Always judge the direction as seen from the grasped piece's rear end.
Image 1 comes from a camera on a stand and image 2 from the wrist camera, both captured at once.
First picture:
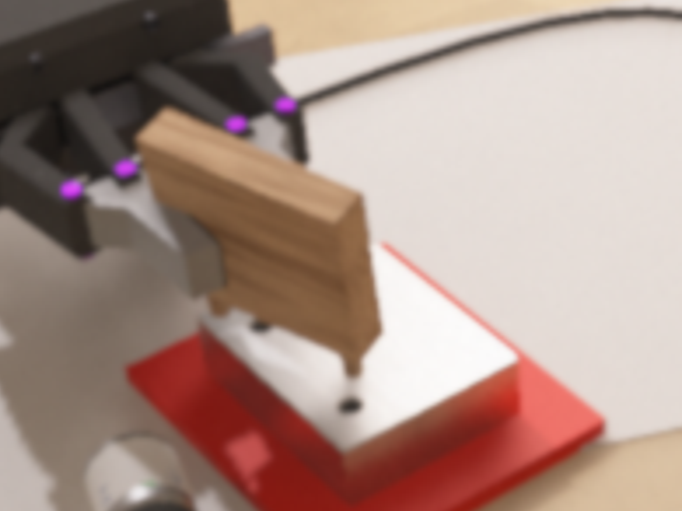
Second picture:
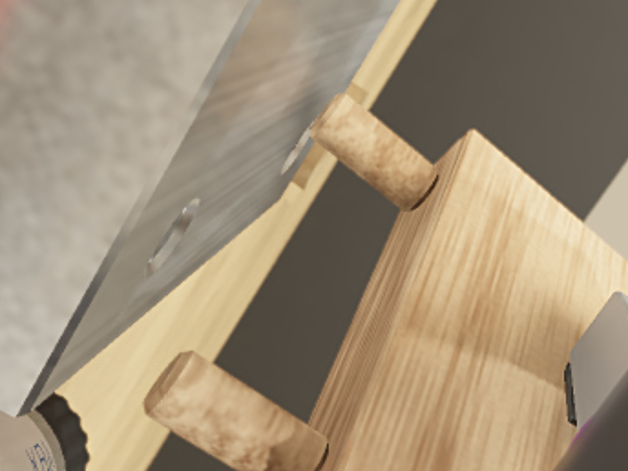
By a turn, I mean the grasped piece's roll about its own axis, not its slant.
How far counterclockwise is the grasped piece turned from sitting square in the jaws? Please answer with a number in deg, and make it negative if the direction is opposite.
+24
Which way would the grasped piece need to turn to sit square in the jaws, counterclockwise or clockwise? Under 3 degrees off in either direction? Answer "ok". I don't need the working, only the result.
clockwise
